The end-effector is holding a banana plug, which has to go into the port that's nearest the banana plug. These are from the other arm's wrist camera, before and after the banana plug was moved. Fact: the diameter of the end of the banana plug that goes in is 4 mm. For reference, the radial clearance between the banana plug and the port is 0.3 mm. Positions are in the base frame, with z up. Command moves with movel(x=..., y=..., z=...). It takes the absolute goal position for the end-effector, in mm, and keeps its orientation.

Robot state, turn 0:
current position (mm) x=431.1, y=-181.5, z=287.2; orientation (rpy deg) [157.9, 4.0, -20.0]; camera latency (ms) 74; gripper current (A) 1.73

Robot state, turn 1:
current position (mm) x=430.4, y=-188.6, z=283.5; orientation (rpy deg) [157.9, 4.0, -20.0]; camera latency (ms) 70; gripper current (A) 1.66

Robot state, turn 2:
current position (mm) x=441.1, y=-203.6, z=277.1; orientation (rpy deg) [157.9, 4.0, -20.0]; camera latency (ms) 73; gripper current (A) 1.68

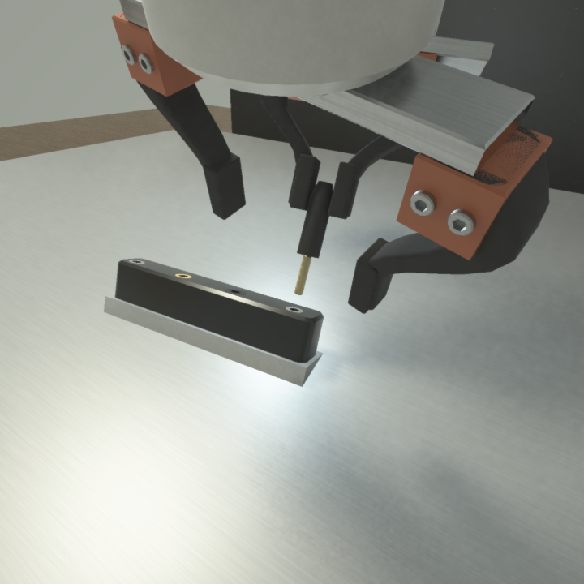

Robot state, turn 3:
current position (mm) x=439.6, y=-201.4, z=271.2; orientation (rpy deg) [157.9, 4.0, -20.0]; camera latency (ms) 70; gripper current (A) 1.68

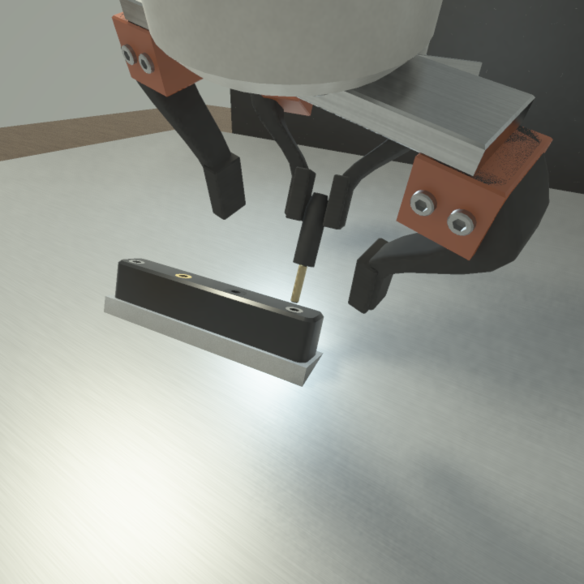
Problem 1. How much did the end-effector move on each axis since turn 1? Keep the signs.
x=9.2, y=-12.8, z=-12.3
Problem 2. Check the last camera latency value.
70 ms
